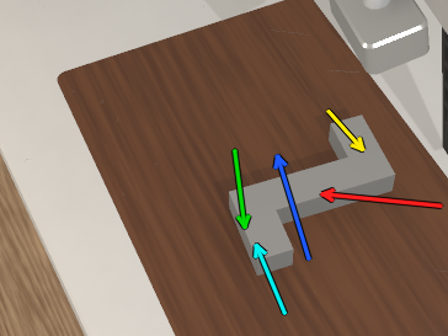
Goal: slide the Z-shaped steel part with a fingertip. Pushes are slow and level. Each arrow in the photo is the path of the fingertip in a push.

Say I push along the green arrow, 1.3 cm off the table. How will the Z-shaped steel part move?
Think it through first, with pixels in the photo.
The push goes from (234, 150) to (244, 226).
In the photo, it goes mostly down.
The center of mass is at (312, 191).
The push's line passes left of the center of mass.
Pushing down, left of the center of mass, turns it counterclockwise.
Answer: It slides, and turns counterclockwise by about 20° (seen from above).
